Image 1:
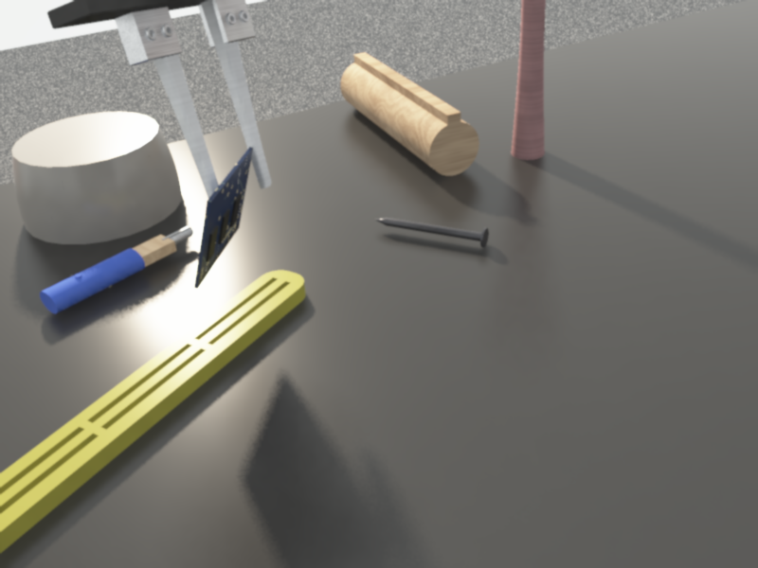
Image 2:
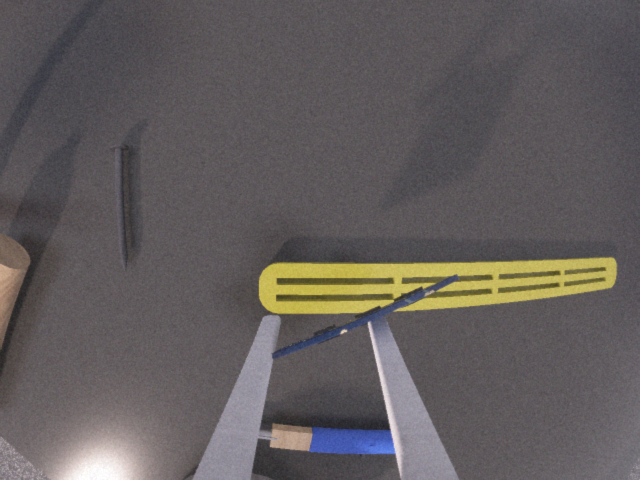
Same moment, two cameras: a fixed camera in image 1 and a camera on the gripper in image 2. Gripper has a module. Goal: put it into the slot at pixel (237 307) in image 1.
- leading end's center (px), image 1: (217, 256)
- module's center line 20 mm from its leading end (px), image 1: (224, 214)
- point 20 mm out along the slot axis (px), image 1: (230, 266)
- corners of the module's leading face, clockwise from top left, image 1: (235, 227), (238, 228), (198, 288), (194, 287)
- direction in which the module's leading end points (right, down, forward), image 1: [-0.24, 0.80, 0.55]
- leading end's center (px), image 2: (354, 321)
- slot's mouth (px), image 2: (336, 297)
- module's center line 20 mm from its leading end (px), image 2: (361, 319)
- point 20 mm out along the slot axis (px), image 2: (346, 307)
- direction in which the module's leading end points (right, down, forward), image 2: [0.00, 0.29, 0.96]
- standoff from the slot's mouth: 24.8 mm
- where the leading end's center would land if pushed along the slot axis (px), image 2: (341, 306)
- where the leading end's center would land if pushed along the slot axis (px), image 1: (227, 307)
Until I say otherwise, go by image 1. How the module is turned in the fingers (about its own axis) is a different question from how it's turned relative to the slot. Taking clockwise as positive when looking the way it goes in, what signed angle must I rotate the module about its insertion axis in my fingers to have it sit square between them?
22°
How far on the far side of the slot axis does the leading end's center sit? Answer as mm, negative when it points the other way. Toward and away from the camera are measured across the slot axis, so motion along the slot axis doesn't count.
1.4
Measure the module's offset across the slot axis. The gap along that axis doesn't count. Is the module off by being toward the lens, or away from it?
Away from the lens, 1.4 mm.
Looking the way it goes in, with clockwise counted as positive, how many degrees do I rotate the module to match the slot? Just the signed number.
+22
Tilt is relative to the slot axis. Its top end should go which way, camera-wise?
Away from the camera.
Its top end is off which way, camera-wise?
Toward the camera.
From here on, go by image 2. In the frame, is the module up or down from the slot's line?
It's down from the line in the frame.
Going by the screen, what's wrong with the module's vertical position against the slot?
It's low
